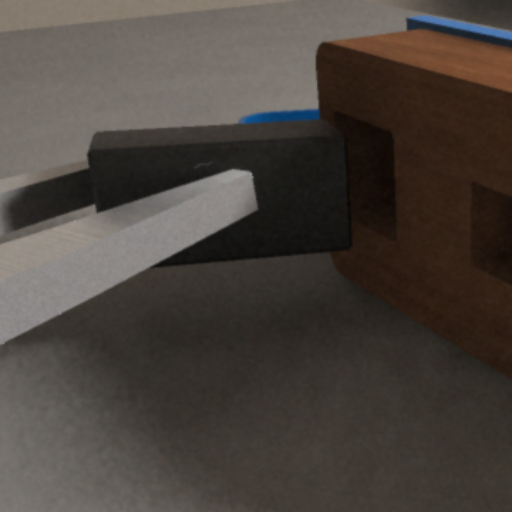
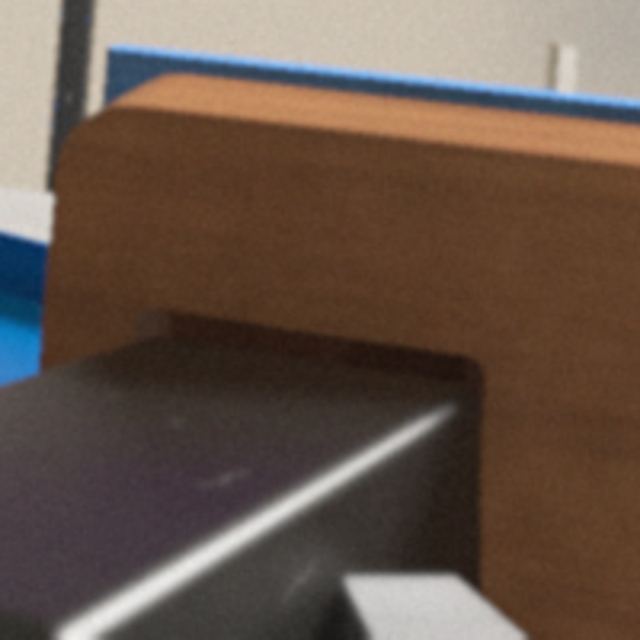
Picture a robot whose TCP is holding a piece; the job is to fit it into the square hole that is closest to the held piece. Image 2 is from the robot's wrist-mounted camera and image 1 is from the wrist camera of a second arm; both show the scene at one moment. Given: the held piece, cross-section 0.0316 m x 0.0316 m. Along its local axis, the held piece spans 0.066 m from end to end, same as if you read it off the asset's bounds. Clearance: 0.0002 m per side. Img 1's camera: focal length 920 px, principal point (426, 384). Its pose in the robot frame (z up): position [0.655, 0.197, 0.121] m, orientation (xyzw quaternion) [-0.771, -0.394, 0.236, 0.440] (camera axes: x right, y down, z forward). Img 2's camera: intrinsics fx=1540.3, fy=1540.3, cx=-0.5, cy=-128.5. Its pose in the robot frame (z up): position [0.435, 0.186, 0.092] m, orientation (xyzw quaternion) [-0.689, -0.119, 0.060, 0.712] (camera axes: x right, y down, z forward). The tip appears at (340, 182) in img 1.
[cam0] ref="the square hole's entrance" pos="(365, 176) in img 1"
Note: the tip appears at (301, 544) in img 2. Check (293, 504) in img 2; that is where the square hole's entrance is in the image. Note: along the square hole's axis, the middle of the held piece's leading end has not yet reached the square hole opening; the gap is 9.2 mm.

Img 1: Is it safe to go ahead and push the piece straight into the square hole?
No. Tilt the piece's rear end 8° down in the image and 18° towards the camera, pivoting on its tip. Roll it 5° clockwise, as seen from its rear end. Shift the piece 1.3 mm away from the camera. Then slide it straight in.
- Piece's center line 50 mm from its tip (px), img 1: (159, 195)
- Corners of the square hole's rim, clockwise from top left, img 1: (333, 110), (393, 132), (397, 243), (340, 213)
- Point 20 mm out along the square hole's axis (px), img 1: (304, 189)
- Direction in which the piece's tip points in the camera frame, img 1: [0.96, -0.12, 0.23]
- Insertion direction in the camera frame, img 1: [0.82, -0.30, 0.49]
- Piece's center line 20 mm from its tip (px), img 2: (196, 614)
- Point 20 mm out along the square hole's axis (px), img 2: (276, 593)
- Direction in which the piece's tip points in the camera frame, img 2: [0.56, 0.09, 0.82]
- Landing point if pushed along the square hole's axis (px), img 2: (307, 506)
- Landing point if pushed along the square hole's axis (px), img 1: (367, 176)
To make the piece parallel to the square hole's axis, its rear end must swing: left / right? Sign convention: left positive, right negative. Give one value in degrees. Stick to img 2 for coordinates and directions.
-20
